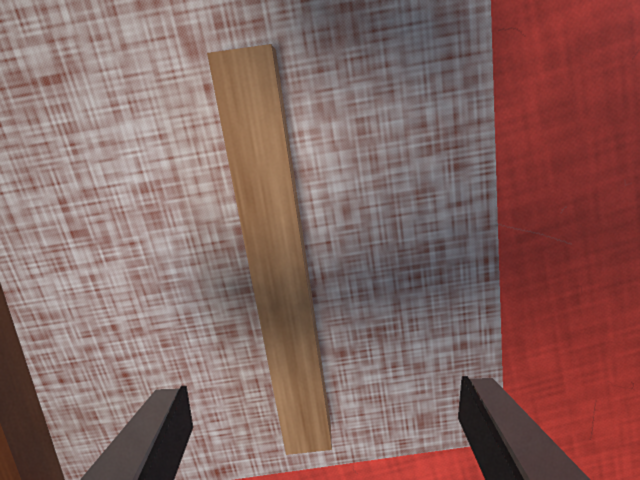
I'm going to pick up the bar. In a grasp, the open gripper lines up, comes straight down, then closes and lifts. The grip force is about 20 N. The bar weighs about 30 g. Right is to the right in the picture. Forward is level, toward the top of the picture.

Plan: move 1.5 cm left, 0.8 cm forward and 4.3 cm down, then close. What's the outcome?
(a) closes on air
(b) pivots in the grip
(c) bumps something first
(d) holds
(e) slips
a

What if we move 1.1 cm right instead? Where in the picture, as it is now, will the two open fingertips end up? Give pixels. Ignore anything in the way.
(234, 405) and (502, 396)
